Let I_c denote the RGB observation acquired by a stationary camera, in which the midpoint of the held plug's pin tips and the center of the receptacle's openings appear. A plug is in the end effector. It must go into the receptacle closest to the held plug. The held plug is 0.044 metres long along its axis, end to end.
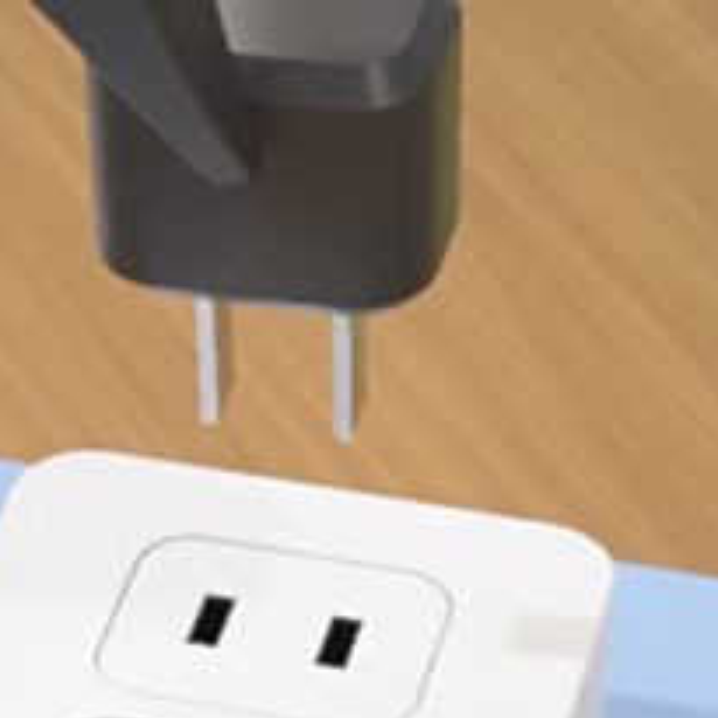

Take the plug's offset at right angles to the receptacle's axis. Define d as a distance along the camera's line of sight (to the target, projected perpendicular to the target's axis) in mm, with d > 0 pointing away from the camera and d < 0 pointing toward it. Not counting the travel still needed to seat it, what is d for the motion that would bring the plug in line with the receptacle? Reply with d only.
-1.3
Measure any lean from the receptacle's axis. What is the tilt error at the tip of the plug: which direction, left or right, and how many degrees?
Right, 3°
